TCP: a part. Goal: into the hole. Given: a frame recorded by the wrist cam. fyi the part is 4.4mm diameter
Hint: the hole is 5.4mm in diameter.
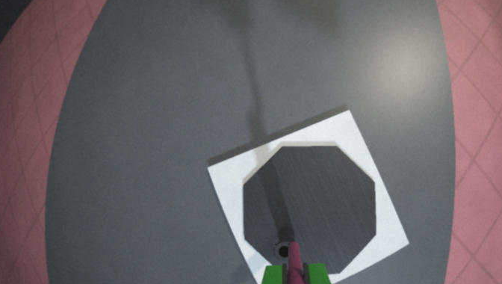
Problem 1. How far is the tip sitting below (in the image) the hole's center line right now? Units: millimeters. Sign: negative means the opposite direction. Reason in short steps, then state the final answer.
Tip at (293, 246), hole at (284, 251)
Gap along the axis ≈ 1.3 mm
Pushed straight in, it lands at (293, 246)
Its miss has a component of 5.6 px toward the top of the picture
Scale that way ≈ 2.18 px/mm
Offset = 5.6 / 2.18 = 2.6 mm
Answer: -2.6

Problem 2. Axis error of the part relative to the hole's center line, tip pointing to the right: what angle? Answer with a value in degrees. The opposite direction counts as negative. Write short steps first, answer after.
Tip at (293, 246)
30 mm back along its center line: (295, 269)
If it were straight, that would be at (295, 269)
The difference has a component of 0.0 px to the right
At about 3.3 px/mm, that's 0.0 / 3.3 = 0.0 mm
Its rear end leans asin(0.0 / 30) = 0° that way
Answer: 0
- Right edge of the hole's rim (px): (290, 251)
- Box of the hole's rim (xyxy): [278, 245, 290, 257]
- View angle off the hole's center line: 15 degrees
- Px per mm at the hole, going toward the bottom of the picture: 2.2
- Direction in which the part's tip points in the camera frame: [-0.08, 0.26, 0.96]
